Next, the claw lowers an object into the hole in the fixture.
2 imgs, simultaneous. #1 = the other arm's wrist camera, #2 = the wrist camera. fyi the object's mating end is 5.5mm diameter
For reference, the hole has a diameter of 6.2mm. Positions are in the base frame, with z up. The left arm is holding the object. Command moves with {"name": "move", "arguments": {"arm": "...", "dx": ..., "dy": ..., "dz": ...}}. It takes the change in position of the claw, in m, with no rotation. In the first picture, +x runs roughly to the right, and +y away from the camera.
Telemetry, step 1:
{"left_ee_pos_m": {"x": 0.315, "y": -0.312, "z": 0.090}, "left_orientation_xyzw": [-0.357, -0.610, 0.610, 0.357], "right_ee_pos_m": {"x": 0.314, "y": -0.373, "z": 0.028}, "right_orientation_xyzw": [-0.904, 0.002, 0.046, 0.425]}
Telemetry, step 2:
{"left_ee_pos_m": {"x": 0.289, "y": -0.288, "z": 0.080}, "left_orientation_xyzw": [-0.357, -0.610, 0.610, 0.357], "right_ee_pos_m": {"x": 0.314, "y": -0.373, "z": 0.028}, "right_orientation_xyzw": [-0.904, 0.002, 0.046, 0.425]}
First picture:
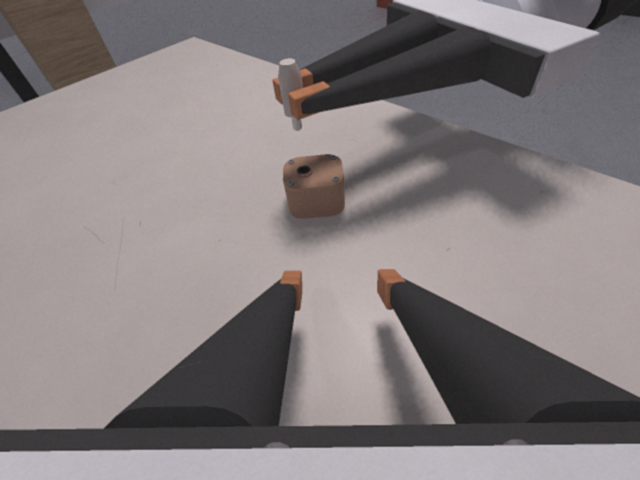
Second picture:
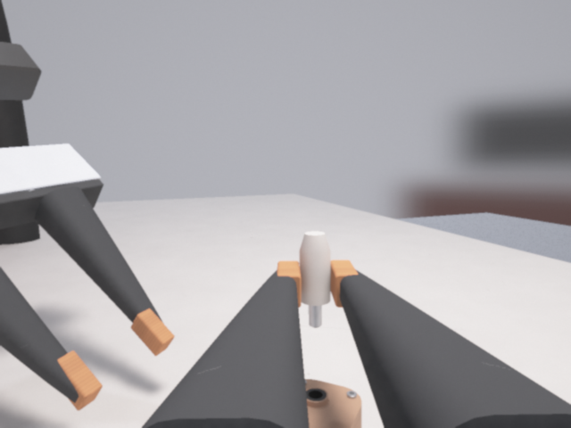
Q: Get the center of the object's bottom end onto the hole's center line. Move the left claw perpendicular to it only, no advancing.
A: {"name": "move", "arguments": {"arm": "left", "dx": 0.000, "dy": 0.000, "dz": 0.000}}

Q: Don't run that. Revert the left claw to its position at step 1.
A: {"name": "move", "arguments": {"arm": "left", "dx": 0.026, "dy": -0.024, "dz": 0.010}}

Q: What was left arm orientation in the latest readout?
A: [-0.357, -0.610, 0.610, 0.357]
